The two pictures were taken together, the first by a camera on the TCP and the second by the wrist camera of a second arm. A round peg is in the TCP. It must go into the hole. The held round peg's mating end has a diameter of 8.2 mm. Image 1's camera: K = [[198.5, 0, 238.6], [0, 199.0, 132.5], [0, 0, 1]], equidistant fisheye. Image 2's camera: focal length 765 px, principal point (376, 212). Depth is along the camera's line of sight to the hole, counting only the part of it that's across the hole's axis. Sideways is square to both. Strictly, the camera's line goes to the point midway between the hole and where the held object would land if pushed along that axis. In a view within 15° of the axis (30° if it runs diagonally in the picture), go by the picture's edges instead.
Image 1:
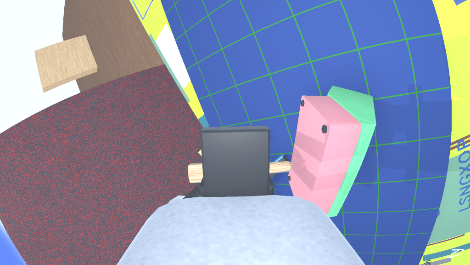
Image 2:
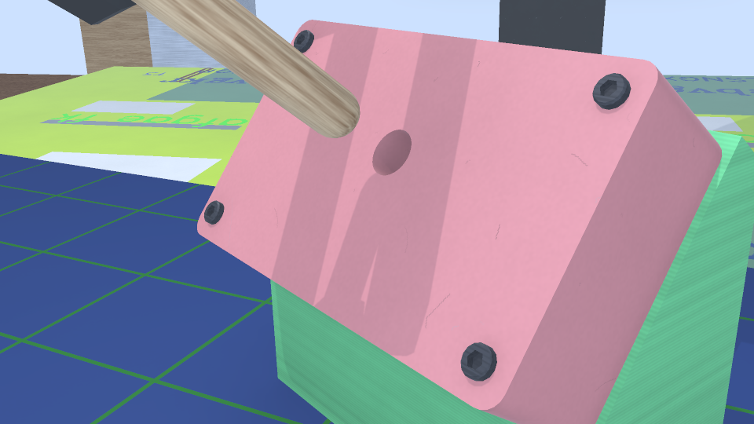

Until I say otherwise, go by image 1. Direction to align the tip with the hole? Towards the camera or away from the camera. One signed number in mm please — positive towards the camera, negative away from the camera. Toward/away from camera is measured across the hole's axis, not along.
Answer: 0.0
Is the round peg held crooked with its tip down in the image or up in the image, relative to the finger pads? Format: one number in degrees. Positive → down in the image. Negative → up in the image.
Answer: -1.3
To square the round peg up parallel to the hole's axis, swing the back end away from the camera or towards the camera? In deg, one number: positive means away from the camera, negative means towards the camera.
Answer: 1.4
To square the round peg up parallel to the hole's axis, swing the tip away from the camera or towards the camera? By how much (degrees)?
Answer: Towards, 1.4 degrees
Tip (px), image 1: (291, 165)
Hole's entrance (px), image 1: (304, 165)
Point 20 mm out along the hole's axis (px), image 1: (279, 166)
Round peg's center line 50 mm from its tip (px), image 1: (226, 171)
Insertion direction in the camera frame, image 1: [1.00, -0.03, 0.05]
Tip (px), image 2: (350, 124)
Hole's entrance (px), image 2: (391, 152)
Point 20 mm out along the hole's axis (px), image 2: (307, 95)
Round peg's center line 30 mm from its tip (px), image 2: (206, 15)
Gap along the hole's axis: 10.3 mm
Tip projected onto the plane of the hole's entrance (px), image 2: (391, 152)
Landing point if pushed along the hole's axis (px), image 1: (304, 165)
